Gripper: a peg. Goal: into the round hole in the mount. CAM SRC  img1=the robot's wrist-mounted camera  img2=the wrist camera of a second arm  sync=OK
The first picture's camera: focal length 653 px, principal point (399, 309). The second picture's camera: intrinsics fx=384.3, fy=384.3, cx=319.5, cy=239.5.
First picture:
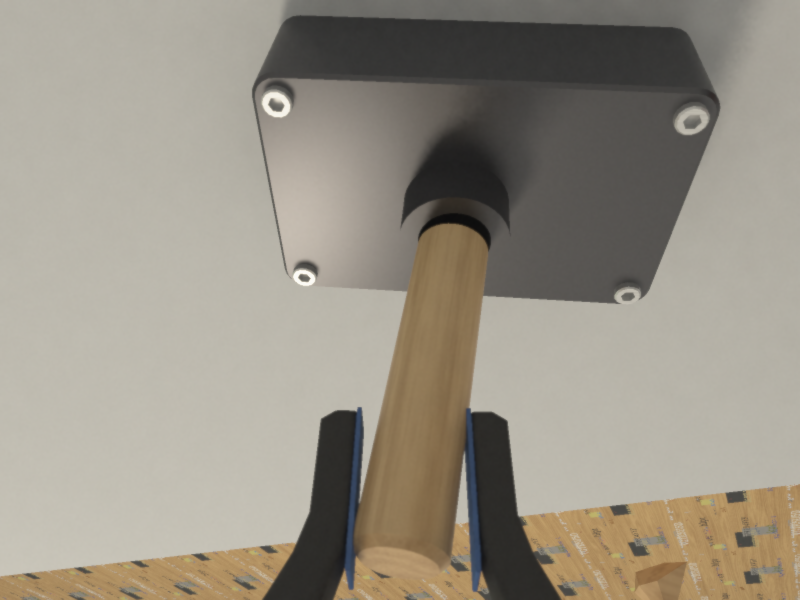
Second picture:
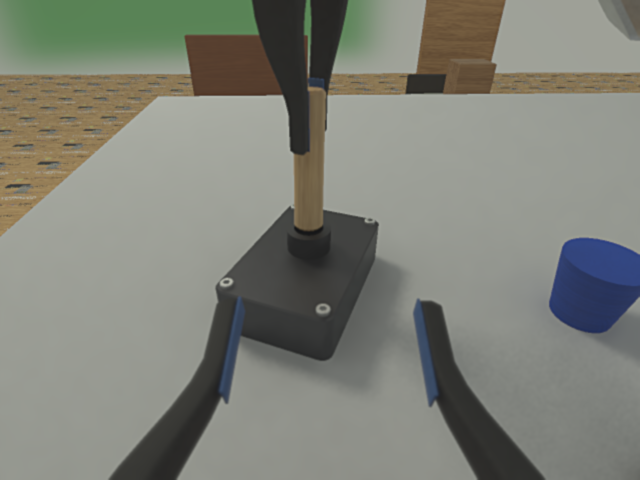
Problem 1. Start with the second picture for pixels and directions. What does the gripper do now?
Swing the peg's tail end 5 degrees closer to the camera, pivoting on its tip. Then slide it straight in.
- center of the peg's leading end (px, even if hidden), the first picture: (453, 246)
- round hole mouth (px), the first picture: (454, 241)
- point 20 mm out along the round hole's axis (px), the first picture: (451, 312)
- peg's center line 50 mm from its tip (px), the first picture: (416, 460)
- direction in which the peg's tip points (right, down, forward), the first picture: [0.17, -0.75, 0.64]
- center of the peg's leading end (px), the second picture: (308, 225)
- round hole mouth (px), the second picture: (308, 227)
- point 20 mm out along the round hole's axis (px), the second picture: (308, 193)
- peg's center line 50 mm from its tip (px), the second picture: (309, 127)
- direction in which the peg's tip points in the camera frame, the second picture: [-0.02, 0.88, 0.48]
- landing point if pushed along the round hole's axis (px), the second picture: (308, 227)
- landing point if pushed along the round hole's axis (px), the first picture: (453, 242)
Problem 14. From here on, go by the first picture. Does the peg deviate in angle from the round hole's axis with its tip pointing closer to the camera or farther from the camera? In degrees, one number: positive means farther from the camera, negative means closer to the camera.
-1
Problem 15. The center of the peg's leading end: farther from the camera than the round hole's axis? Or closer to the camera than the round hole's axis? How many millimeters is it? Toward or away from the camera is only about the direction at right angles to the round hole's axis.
0 mm
